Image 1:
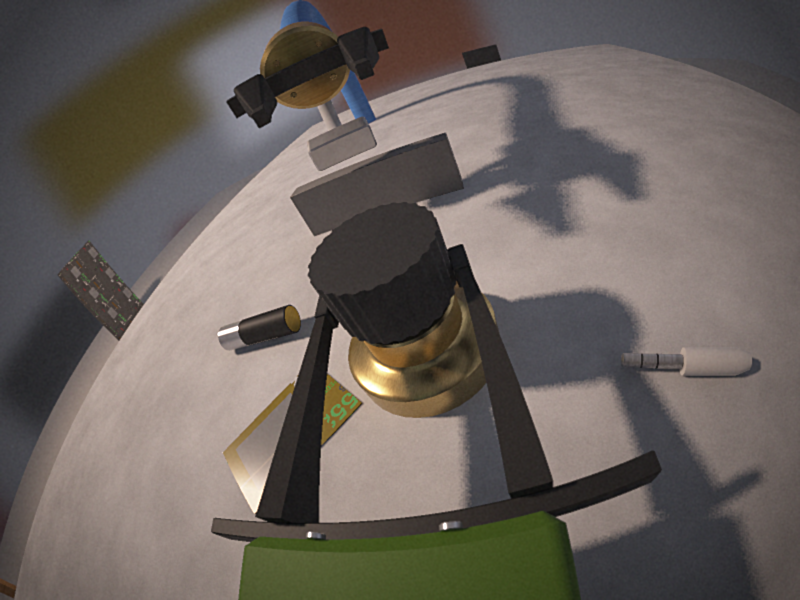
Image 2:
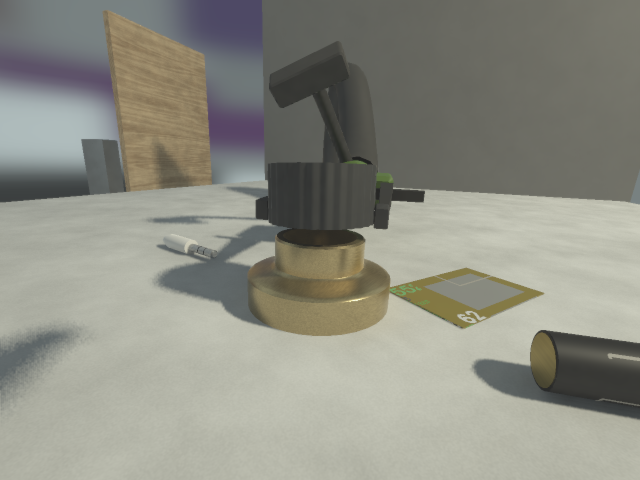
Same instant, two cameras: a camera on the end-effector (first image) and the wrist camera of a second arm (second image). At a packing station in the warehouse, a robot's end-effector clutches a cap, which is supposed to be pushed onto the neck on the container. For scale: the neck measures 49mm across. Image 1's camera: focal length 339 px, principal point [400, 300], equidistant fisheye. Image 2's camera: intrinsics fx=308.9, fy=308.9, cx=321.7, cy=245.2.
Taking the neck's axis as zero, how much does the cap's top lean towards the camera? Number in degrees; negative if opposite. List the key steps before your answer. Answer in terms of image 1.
Leading end at [395, 292]
20 mm back along its center line: [378, 259]
If it were straight, that would be at [377, 258]
The difference has a component of 1.4 px nearer to the camera
At about 1.25 px/mm, that's 1.4 / 1.25 = 1.1 mm
Its top leans asin(1.1 / 20) = 3° that way, so its leading end points further from the camera
Answer: 3
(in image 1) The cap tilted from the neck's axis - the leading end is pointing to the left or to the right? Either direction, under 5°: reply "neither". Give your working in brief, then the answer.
Leading end at [395, 292]
20 mm back along its center line: [378, 259]
If it were straight, that would be at [377, 258]
The difference has a component of 0.4 px to the right
At about 2.43 px/mm, that's 0.4 / 2.43 = 0.2 mm
Its top leans asin(0.2 / 20) = 1° that way, so its leading end points to the left
Answer: neither
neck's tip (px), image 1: [402, 304]
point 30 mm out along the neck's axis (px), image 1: [375, 254]
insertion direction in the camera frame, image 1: [0.37, 0.68, 0.63]
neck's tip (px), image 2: [320, 235]
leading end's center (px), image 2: [321, 221]
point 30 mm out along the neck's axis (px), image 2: [322, 179]
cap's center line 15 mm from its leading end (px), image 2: [321, 193]
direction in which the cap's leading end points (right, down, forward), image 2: [-0.02, 0.98, 0.21]
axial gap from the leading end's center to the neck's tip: 7.7 mm
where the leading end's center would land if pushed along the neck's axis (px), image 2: [320, 235]
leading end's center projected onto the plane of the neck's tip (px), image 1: [401, 304]
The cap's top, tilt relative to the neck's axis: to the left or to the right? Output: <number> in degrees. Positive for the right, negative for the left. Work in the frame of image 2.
-1
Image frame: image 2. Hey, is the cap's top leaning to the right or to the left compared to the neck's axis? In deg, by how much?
1° left
